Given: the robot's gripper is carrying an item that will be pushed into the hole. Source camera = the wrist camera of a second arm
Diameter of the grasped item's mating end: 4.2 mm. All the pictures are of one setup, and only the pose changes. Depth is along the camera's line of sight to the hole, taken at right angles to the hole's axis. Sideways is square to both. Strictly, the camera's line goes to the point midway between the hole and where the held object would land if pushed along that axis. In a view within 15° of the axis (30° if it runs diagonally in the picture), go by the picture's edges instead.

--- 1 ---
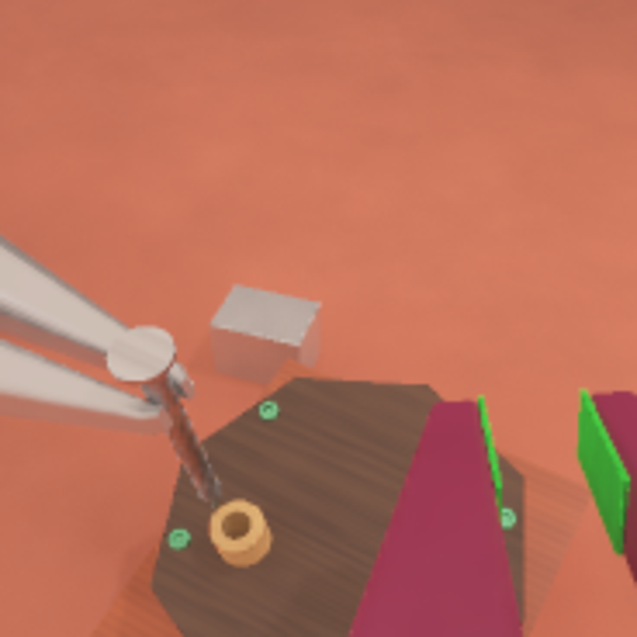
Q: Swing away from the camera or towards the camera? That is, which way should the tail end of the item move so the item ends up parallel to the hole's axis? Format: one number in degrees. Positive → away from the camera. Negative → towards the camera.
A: -1

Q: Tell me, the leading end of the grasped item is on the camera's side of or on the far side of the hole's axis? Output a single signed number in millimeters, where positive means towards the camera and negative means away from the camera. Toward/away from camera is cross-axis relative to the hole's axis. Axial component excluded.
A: 4.4

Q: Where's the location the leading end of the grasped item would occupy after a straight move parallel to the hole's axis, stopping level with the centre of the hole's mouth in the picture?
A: x=239, y=544

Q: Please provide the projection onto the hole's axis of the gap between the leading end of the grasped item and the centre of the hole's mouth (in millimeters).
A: 19.4 mm

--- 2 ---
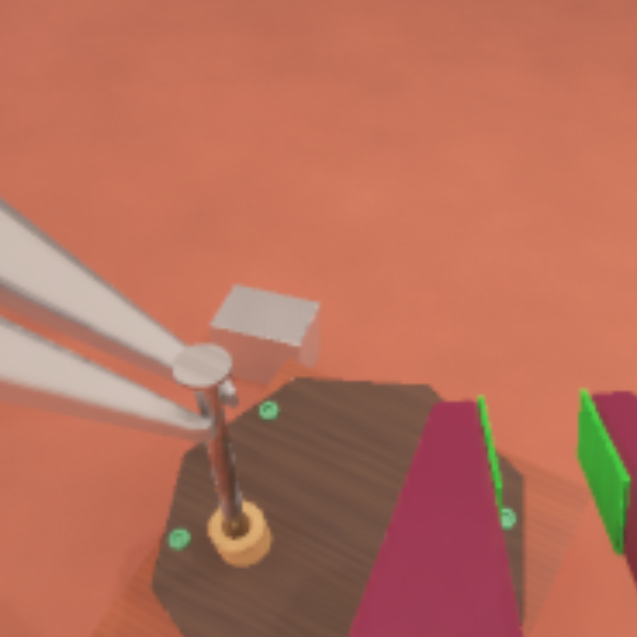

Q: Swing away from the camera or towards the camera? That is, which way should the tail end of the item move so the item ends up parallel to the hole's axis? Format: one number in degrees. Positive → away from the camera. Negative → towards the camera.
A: -5

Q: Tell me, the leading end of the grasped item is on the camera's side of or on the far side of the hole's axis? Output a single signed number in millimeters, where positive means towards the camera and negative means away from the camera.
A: 3.1

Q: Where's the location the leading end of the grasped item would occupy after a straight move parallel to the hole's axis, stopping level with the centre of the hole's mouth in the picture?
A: x=241, y=537

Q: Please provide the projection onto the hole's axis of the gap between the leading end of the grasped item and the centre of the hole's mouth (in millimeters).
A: 5.3 mm

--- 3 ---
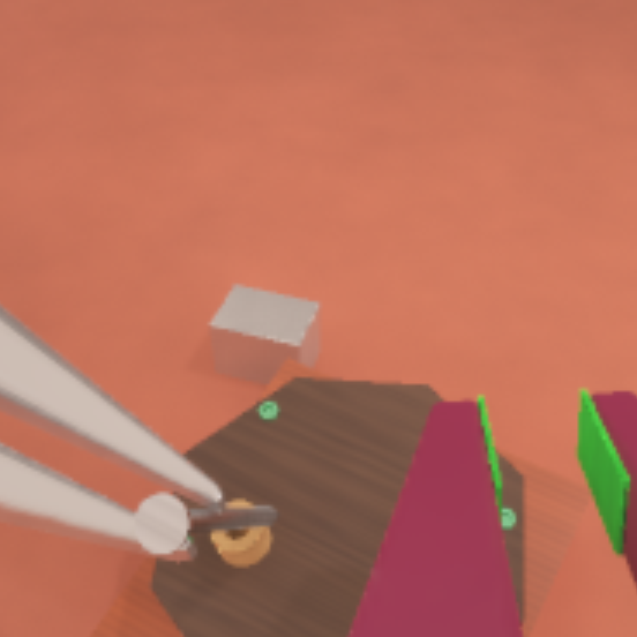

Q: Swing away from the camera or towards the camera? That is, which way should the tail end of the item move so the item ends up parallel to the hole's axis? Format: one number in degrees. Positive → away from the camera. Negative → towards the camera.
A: 18

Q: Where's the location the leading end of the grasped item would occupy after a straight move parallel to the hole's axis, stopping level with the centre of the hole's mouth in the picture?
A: x=278, y=517

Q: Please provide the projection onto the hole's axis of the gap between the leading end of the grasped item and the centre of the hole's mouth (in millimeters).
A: 1.1 mm

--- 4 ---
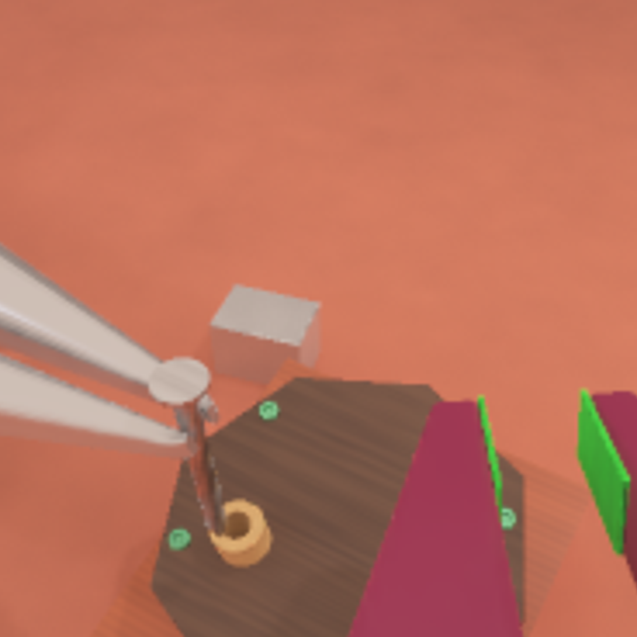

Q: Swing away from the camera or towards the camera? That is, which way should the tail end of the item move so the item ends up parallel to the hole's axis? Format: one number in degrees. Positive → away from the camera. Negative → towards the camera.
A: -4

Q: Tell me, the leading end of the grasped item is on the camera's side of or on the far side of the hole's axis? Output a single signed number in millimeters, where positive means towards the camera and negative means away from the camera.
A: 3.6

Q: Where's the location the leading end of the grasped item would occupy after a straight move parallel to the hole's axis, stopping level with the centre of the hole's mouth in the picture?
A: x=227, y=547

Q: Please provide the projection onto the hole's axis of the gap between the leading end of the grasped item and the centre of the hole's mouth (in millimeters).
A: 6.0 mm

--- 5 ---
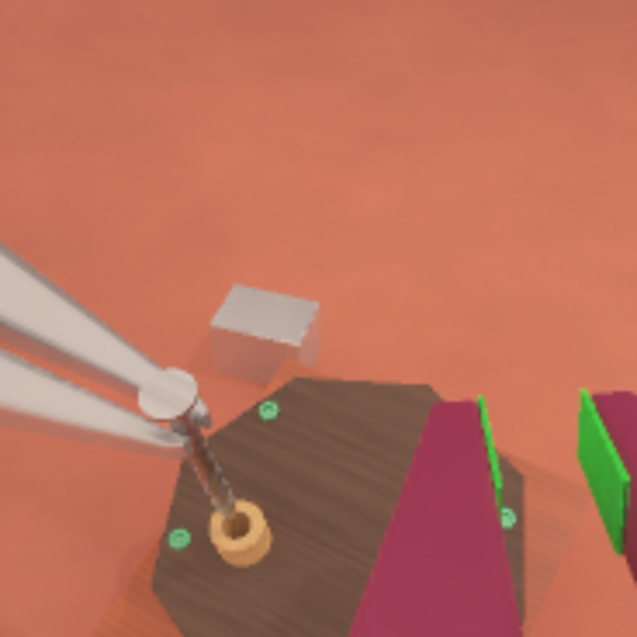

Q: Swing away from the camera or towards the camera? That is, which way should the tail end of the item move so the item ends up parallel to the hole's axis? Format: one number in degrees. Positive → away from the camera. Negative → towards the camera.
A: 0

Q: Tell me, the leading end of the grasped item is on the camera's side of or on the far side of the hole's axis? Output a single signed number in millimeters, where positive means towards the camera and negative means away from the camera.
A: 0.0

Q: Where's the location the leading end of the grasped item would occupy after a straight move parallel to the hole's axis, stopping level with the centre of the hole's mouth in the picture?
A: x=236, y=525

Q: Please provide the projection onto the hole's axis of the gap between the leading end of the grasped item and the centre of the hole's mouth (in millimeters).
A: 3.6 mm

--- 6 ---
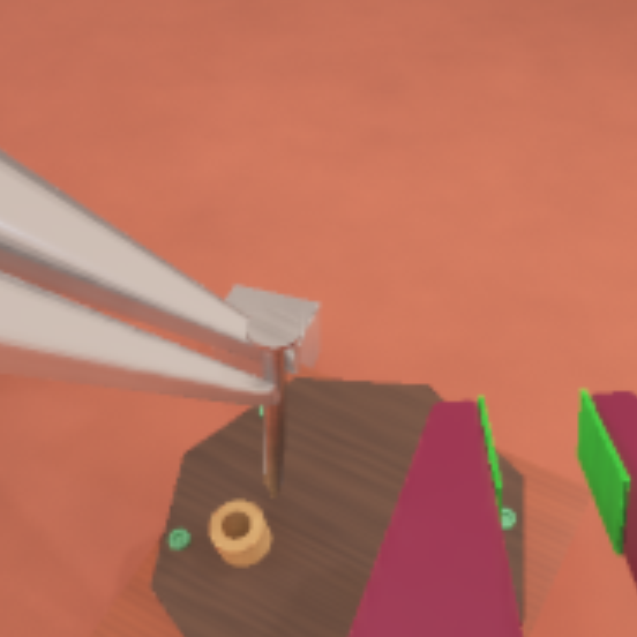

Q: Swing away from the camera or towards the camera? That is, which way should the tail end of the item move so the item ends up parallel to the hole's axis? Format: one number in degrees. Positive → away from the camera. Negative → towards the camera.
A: -5

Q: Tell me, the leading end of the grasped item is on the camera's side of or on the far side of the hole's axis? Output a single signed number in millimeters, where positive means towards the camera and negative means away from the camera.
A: -1.1

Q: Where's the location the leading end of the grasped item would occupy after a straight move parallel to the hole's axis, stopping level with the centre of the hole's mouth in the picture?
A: x=276, y=501

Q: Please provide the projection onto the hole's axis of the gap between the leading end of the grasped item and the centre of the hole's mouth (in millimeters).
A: 2.9 mm

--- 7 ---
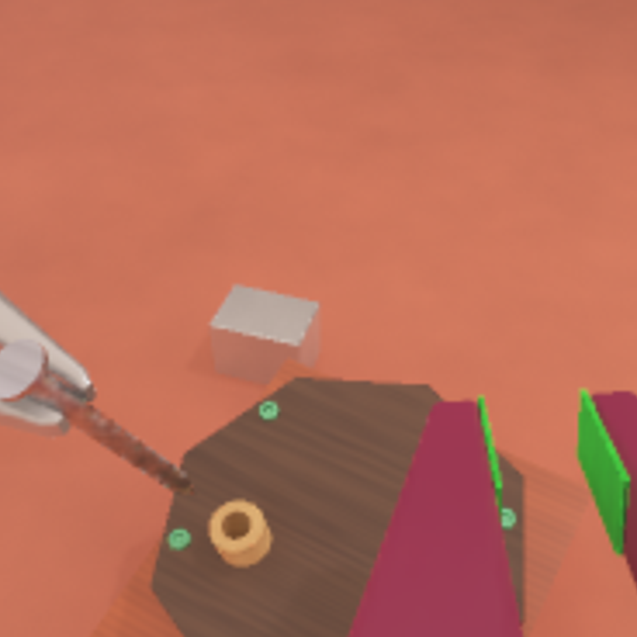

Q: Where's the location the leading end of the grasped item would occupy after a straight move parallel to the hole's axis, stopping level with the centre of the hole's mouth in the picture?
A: x=218, y=533

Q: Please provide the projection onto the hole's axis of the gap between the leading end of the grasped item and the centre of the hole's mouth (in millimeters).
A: 20.6 mm

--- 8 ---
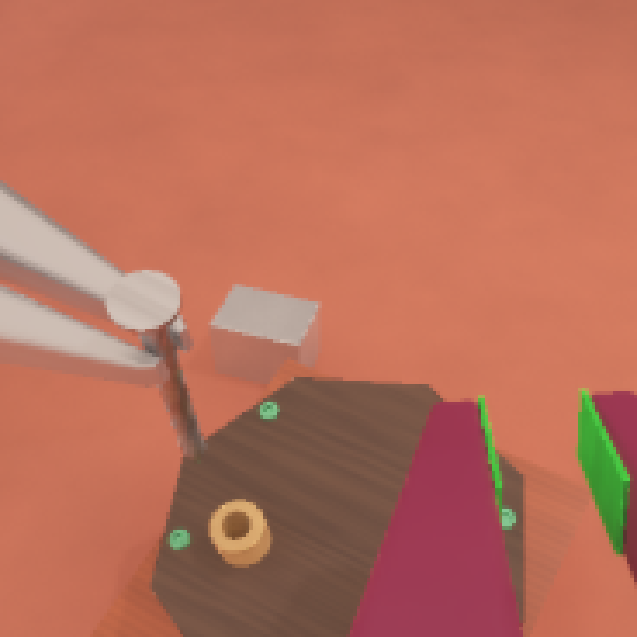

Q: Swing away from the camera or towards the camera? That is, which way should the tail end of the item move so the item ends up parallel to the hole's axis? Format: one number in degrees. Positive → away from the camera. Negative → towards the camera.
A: 6

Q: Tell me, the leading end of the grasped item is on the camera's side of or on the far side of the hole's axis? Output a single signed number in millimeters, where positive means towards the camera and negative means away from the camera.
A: -1.2

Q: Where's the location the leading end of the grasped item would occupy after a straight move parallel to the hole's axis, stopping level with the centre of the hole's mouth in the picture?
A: x=230, y=522

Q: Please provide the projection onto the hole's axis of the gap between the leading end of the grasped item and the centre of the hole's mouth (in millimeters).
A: 28.3 mm
